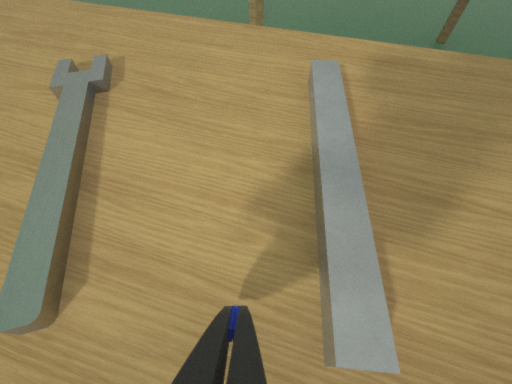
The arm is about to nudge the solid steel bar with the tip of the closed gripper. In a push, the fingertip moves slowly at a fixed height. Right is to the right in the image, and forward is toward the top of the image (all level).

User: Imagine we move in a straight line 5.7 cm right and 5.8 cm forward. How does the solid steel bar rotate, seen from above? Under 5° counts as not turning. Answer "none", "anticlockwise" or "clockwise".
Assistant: anticlockwise

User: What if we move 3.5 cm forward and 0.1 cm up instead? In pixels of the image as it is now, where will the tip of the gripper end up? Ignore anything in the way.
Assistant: (239, 242)
